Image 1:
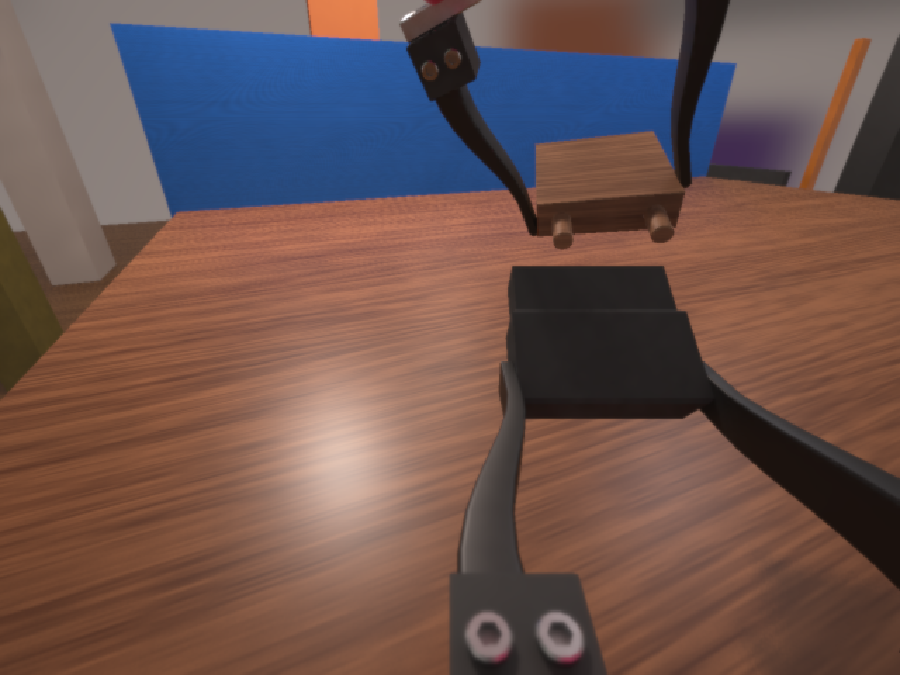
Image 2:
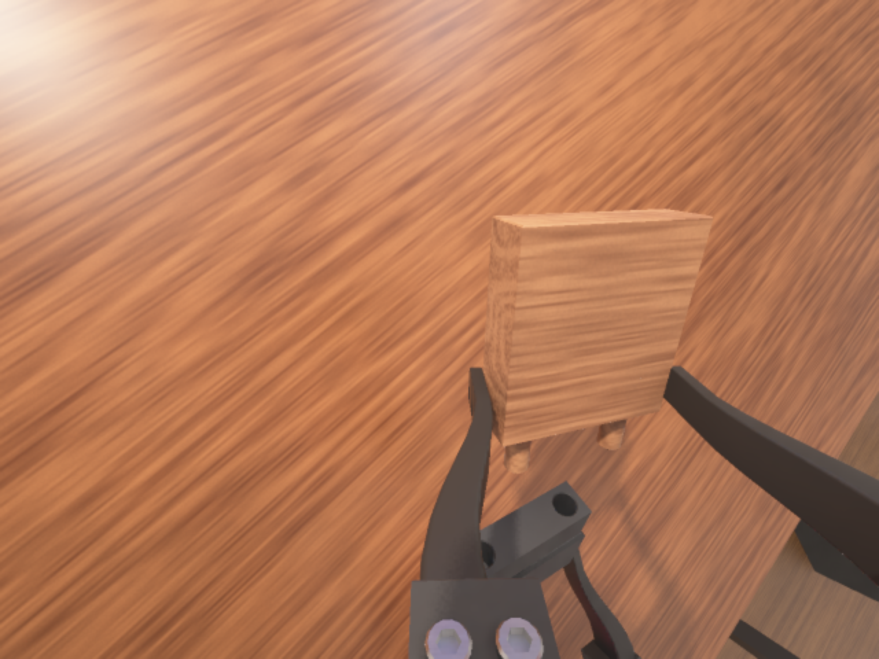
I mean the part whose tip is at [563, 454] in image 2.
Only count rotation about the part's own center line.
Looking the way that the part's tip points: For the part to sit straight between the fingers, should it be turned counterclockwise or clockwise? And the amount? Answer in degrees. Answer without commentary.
Clockwise, 16°
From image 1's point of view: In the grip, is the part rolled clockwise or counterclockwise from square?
Clockwise
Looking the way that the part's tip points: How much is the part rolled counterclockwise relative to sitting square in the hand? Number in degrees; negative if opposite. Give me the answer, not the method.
+16
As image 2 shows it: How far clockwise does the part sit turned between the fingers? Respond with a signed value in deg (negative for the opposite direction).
-16
